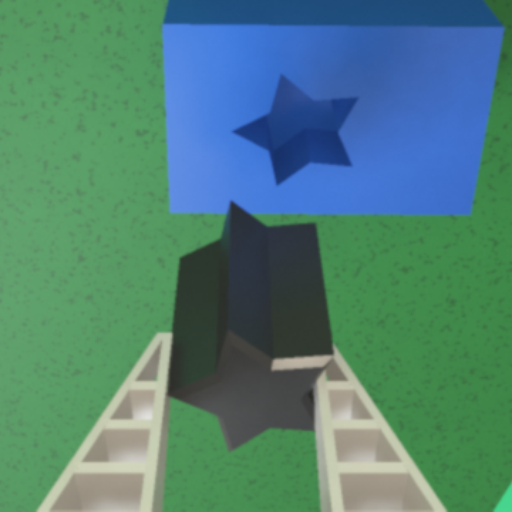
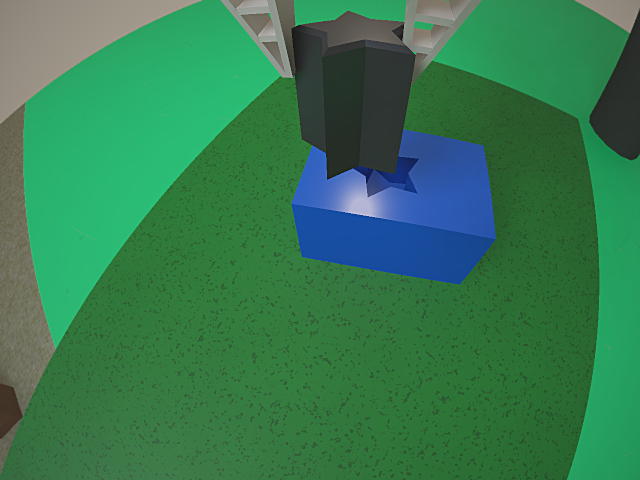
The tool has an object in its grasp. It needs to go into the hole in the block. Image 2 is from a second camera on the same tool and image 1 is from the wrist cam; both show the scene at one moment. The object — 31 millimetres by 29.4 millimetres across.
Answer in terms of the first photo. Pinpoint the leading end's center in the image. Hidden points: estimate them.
[253, 253]
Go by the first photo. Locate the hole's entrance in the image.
[300, 132]
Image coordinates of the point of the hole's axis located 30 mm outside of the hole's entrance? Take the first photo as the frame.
[310, 208]
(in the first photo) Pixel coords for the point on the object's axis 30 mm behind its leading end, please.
[256, 359]
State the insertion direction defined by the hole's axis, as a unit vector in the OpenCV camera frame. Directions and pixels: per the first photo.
[0.00, -0.46, 0.89]
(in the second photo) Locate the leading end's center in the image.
[353, 148]
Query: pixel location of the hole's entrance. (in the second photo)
[385, 169]
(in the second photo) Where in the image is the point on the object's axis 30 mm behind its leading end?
[357, 60]
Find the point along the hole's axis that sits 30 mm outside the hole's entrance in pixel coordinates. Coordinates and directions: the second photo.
[395, 107]
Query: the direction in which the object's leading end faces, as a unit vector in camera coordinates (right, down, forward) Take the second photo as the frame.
[0.04, 0.52, 0.85]
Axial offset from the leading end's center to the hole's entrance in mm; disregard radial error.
24 mm
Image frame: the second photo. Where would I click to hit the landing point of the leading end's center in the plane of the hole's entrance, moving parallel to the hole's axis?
[351, 197]
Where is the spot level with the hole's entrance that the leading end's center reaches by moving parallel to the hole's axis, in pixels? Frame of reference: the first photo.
[252, 190]
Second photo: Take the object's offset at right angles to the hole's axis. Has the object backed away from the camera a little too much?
No
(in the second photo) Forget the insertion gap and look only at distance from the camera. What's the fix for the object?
Move it away from the camera.
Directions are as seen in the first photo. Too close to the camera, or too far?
Too far.
